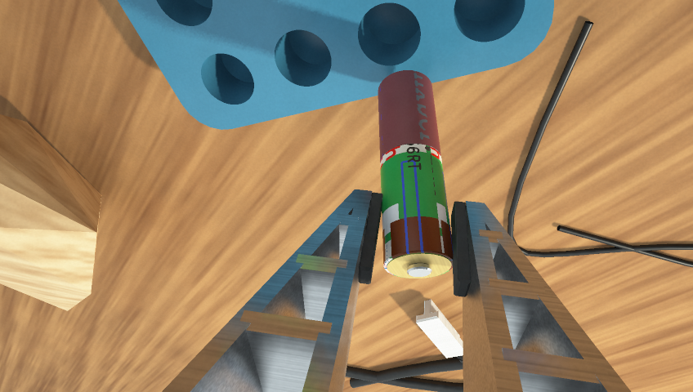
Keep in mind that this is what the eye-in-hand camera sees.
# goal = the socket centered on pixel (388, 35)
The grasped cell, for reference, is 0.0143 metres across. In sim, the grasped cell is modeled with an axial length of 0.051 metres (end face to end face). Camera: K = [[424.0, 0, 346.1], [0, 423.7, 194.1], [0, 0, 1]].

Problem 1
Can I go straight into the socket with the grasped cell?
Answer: Not yet. Swing the grasped cell's tail end 9 degrees left and 17 degrees to the near side, pivoting on its leading end. Move the grasped cell 6.6 mm left and 10.2 mm to the near side. Then guide it straight in.
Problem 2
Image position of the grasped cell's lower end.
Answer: [404, 90]
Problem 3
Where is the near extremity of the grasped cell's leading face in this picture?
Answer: [410, 69]
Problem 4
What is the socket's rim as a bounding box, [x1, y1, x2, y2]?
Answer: [358, 2, 420, 65]
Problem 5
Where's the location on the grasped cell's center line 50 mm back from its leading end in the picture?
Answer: [418, 266]
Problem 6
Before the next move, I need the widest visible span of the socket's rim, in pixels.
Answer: 63 px
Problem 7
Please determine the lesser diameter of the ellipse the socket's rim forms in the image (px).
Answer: 62 px
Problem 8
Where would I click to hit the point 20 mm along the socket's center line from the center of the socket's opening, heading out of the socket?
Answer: [381, 67]
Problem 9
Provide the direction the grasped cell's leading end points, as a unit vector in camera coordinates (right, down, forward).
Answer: [0.02, -0.85, 0.53]
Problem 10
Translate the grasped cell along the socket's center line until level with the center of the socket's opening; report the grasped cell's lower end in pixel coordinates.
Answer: [406, 75]
